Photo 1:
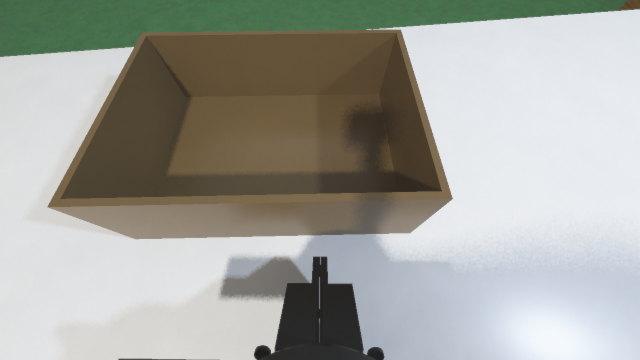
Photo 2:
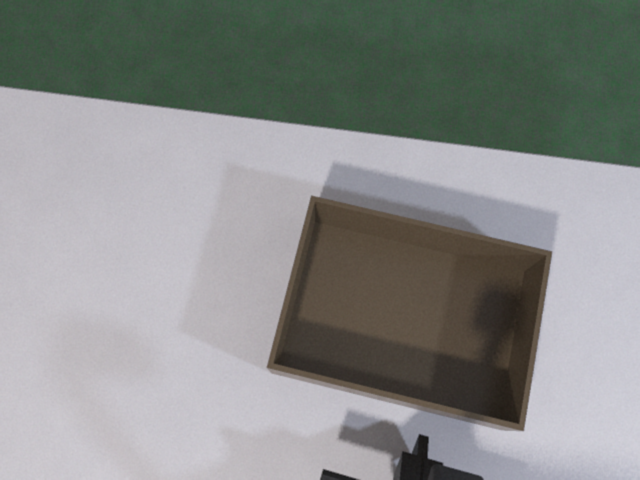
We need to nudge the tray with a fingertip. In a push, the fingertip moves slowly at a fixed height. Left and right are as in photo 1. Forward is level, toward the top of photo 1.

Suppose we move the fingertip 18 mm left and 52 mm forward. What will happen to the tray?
It slides along with almost no turn.
